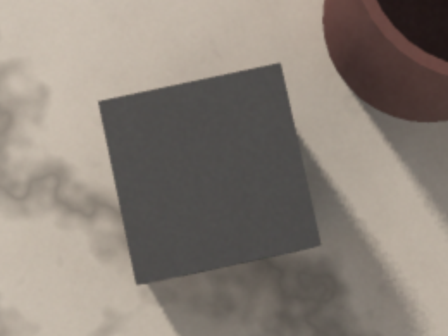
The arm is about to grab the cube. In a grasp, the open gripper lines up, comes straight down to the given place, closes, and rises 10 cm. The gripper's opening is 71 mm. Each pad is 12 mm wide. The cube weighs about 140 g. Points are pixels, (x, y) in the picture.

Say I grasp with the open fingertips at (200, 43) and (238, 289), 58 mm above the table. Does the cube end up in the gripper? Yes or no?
No
